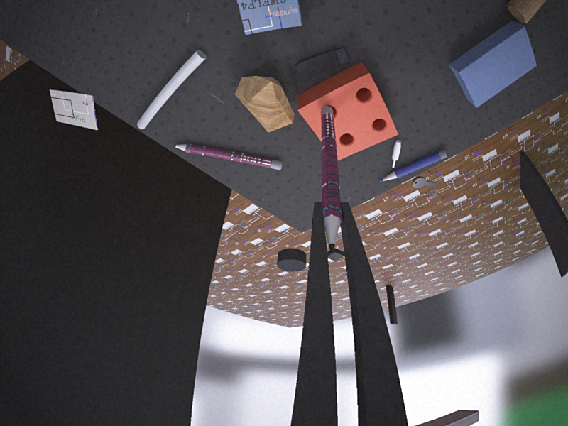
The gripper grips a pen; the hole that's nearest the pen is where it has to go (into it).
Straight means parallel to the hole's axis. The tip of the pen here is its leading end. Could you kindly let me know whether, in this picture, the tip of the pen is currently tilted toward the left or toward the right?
The tip is tilted toward the right.
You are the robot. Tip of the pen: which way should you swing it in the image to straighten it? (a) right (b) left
b
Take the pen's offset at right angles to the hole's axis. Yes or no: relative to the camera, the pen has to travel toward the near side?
No
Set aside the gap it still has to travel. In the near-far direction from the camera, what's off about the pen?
It's too near the camera.
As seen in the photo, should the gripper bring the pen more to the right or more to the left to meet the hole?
It should bring it more to the right.
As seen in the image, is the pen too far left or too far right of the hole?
Too far left
